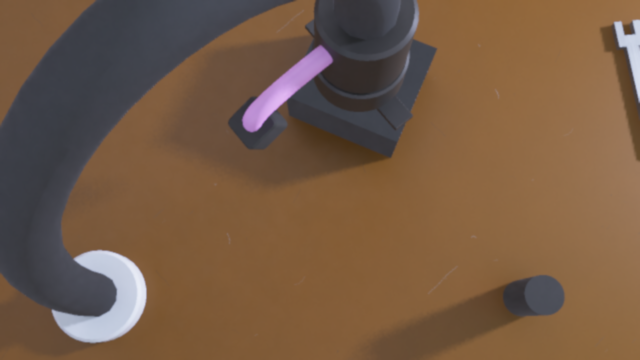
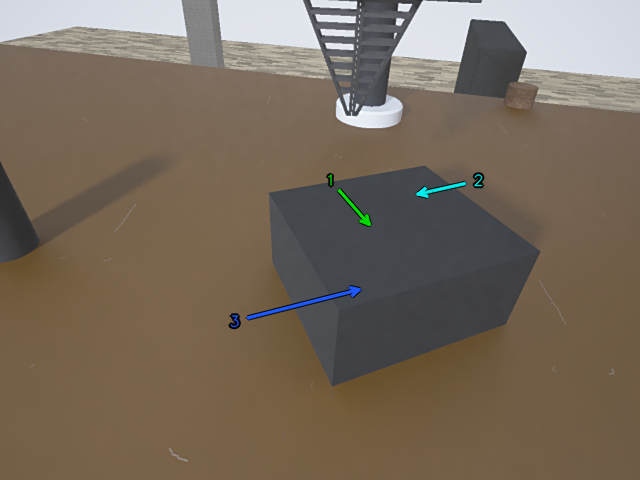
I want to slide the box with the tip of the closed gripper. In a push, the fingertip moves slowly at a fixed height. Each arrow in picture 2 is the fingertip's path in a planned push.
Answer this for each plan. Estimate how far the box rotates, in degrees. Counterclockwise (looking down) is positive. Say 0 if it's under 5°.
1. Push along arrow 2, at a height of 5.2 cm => 10
